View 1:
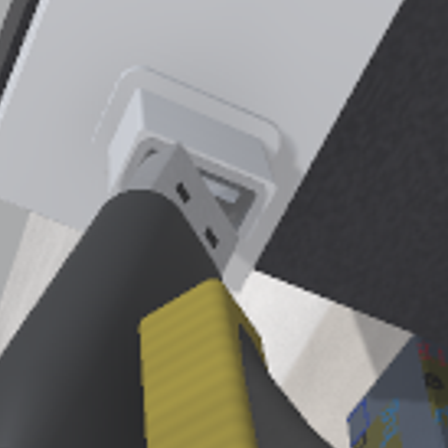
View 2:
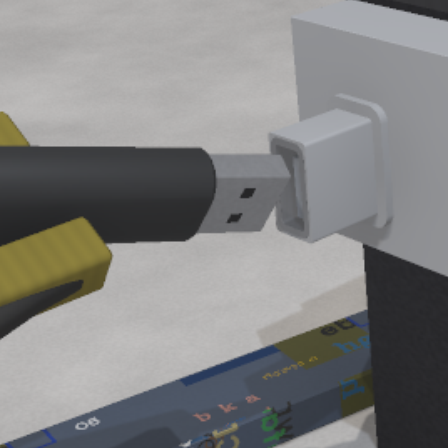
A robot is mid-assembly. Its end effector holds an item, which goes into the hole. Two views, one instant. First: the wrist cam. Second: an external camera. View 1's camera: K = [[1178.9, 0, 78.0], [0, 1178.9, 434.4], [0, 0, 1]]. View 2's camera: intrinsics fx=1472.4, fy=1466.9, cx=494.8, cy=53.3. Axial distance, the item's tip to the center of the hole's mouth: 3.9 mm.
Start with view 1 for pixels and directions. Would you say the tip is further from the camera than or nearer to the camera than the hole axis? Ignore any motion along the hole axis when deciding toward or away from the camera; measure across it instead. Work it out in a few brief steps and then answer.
View 1: tip at (192, 198), hole at (193, 191)
View 2: tip at (271, 193), hole at (290, 188)
Let g be the gap along the axis, d the offset away from view 1's camera, and s the offset to the right in view 1
s ≈ -0.2 mm
In view 1 it looks 0.7 mm out along the axis: 0.39 g + 0.92 d = 0.7
In view 2 it looks 2.7 mm out along the axis: 0.82 g + 0.56 d - 0.08 s = 2.7
Solving: g = 3.9 mm, d = -0.9 mm
Final answer: Nearer

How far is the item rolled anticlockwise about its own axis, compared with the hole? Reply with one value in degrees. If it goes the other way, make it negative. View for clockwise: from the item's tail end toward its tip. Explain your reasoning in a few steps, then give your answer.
Across its tip, its midline runs from (161, 149) to (222, 246)
Matched to the hole, that would run from (140, 170) to (244, 227)
So it's rolled about 32° clockwise
Final answer: -32
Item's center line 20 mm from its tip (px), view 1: (136, 298)
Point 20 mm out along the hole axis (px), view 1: (208, 278)
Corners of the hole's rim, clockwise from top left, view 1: (148, 146), (258, 192), (235, 234), (127, 190)
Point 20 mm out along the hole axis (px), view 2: (176, 232)
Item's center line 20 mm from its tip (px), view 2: (141, 195)
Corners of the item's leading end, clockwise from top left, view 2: (281, 153), (292, 176), (261, 232), (251, 209)
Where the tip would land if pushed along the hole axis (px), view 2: (292, 185)
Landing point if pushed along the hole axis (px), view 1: (190, 183)
